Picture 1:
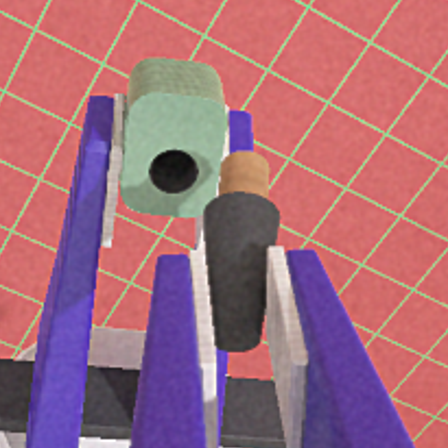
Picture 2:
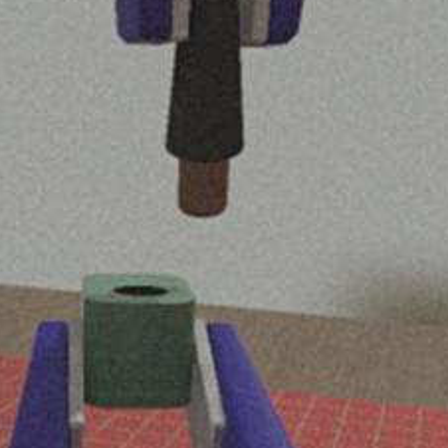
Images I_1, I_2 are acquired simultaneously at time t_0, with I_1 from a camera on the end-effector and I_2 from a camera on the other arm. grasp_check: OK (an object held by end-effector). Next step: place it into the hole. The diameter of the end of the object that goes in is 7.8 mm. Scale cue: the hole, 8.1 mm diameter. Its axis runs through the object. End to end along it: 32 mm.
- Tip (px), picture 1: [244, 166]
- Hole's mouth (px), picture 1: [173, 171]
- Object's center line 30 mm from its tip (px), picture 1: [234, 324]
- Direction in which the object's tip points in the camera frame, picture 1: [0.08, -0.83, 0.55]
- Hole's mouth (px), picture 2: [140, 290]
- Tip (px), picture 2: [202, 206]
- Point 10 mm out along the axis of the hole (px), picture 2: [142, 224]
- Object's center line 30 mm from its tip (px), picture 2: [209, 9]
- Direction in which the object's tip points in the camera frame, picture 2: [0.04, 0.77, 0.64]
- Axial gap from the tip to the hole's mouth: 12 mm
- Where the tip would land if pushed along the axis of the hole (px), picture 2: [198, 280]
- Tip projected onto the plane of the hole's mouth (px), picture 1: [238, 134]
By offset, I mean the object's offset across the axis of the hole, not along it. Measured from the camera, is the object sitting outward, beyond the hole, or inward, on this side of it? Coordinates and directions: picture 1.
Inward
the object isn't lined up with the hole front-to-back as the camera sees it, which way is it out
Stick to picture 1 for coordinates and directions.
forward, toward the camera
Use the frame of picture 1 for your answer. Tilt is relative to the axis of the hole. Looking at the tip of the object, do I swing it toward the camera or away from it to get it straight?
Away
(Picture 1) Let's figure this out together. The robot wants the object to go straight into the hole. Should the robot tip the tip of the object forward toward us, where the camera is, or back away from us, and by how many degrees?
Back away from us, 21 degrees.
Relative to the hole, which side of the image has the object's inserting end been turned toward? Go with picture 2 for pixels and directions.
Right
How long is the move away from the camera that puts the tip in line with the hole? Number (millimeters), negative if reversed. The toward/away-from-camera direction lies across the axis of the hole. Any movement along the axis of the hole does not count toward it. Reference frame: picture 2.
-9
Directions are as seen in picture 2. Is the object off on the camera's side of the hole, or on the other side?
the other side
